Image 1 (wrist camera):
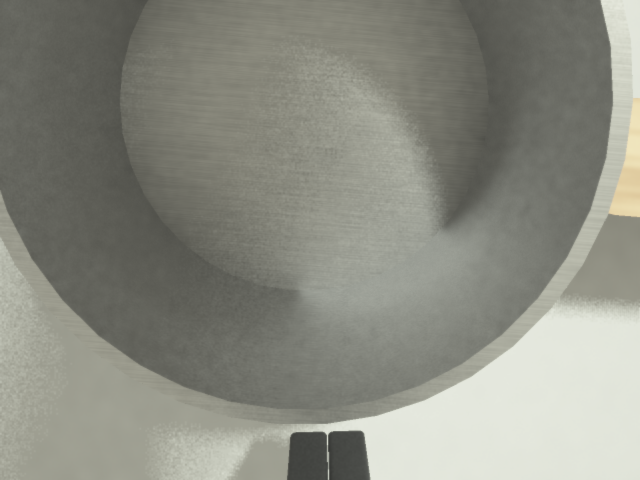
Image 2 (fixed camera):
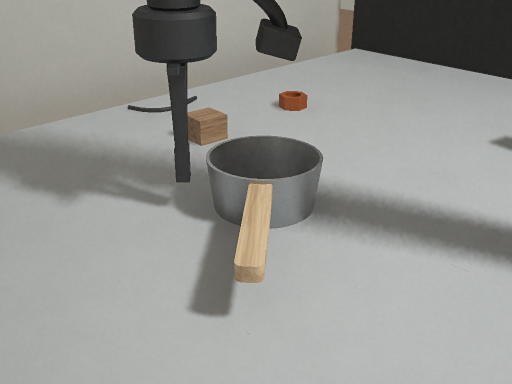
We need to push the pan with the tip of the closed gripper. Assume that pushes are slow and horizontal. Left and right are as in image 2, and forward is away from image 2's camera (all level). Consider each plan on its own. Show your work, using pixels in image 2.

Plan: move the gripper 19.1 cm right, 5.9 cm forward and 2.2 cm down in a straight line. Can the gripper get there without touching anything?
Path of the gripper's tip: [183, 178] to [360, 175]
Height above the table: 3.3 cm to 1.1 cm
After 1.8 cm, a finger hits the pan at [206, 158].
Answer: No

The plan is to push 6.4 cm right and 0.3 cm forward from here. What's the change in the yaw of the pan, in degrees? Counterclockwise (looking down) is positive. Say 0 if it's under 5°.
Center of mass: [263, 190]
Path: [183, 178] to [246, 177]
Looking along the push, its line passes 0.8 cm left of the center of mass.
Pushing on the left turns it clockwise.
Answer: -8

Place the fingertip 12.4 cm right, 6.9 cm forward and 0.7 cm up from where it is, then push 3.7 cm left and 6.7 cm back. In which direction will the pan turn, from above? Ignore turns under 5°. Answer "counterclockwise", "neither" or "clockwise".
Center of mass: [263, 190]
Path: [301, 147] to [269, 171]
Looking along the push, its line passes 0.2 cm left of the center of mass.
That leaves almost no lever to turn it.
Answer: neither
